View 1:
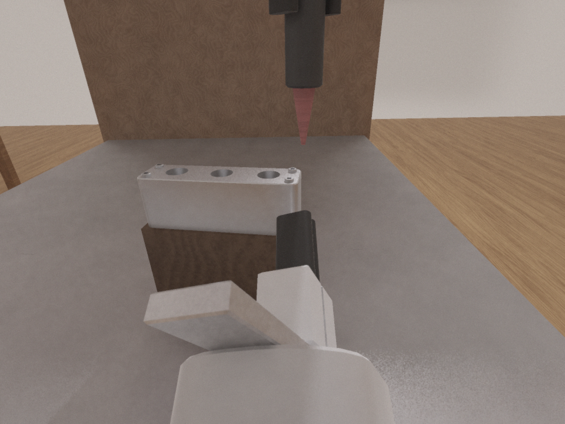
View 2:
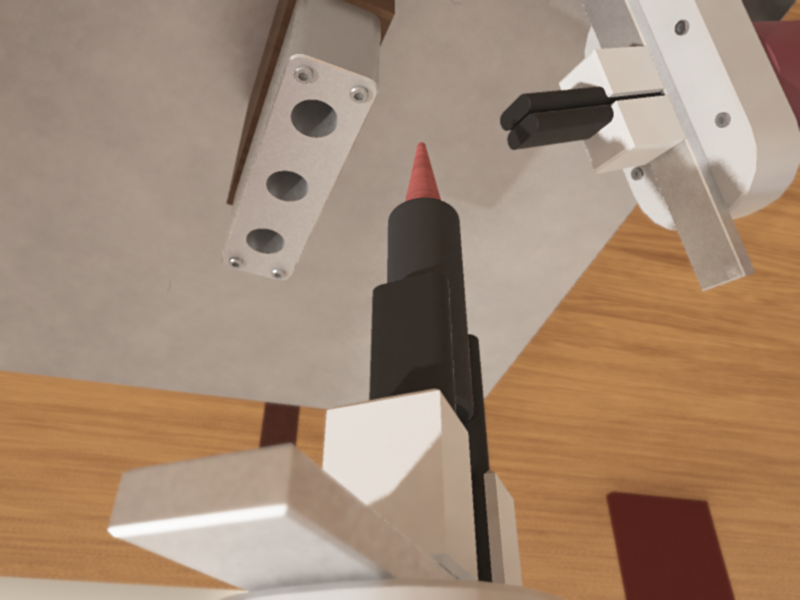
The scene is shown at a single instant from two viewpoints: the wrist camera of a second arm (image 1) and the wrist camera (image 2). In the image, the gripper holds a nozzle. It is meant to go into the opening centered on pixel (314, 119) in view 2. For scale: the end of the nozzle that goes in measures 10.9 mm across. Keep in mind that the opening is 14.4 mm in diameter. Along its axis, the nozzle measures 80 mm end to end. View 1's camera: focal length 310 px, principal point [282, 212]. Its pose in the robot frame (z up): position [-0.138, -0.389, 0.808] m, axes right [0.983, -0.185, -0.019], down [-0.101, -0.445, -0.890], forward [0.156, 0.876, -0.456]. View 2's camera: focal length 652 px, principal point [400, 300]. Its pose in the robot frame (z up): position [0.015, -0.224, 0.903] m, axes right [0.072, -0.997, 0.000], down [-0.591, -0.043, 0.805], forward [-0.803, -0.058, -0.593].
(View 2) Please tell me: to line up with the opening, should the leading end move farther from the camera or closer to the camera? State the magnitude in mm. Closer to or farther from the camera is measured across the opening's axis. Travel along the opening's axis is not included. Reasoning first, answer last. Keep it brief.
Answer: View 2: leading end at [421, 145], opening at [314, 119]
View 1: leading end at [303, 144], opening at [268, 174]
Let g be the gap along the axis, d the offset away from view 2's camera, and s the offset to the right in view 2
s ≈ 30.8 mm
In view 2 it looks 2.2 mm out along the axis: 0.63 g + 0.77 d - 0.09 s = 2.2
In view 1 it looks 14.7 mm out along the axis: 0.94 g - 0.04 d - 0.34 s = 14.7
Solving: g = 26.1 mm, d = -14.9 mm
Answer: Farther, 14.9 mm
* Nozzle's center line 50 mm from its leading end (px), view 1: [304, 30]
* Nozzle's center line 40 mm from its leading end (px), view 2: [424, 260]
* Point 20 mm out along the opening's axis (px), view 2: [308, 163]
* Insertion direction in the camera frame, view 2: [0.00, -0.81, 0.59]
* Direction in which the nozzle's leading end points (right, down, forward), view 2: [0.00, -0.81, 0.59]
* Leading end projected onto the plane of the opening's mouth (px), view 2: [419, 85]
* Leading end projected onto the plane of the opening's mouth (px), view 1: [302, 191]
